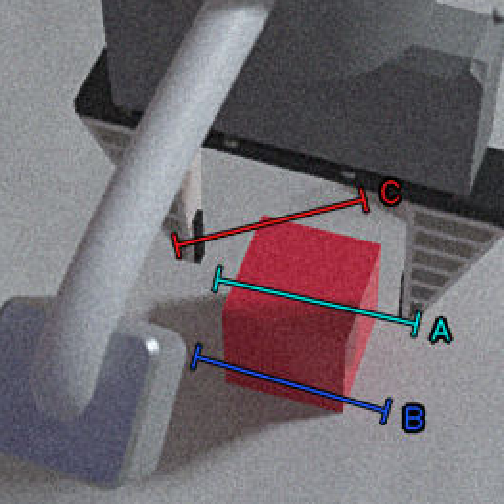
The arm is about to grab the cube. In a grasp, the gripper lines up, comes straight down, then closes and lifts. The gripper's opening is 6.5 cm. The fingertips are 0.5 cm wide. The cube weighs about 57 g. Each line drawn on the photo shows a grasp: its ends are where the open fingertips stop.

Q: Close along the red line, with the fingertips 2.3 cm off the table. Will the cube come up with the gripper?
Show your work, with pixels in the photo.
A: Open fingertips: [176, 245] and [363, 199]
Way in: clear.
Between the pads: nothing. They close 0.7 cm to the side of it.
Answer: No
